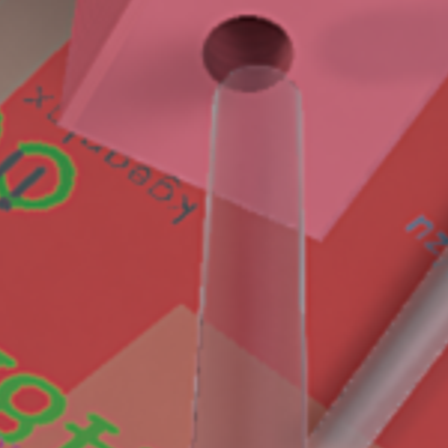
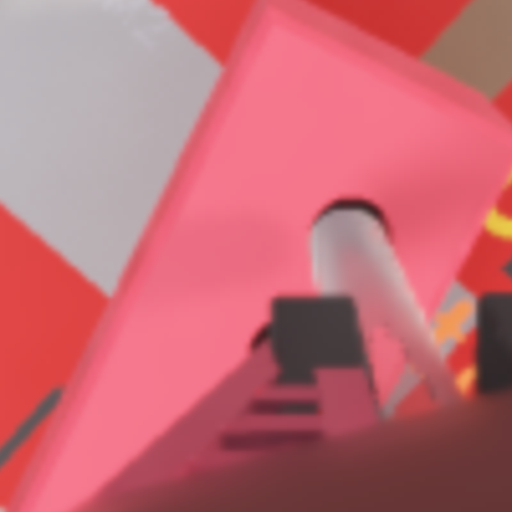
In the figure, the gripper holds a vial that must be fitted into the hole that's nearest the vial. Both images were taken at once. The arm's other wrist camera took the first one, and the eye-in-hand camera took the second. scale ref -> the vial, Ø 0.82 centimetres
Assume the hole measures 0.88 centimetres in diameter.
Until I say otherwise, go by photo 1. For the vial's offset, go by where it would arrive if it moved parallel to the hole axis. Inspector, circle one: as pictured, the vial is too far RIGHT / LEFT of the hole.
Right

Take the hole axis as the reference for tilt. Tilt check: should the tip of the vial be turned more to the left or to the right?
left

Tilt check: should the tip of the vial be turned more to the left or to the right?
left
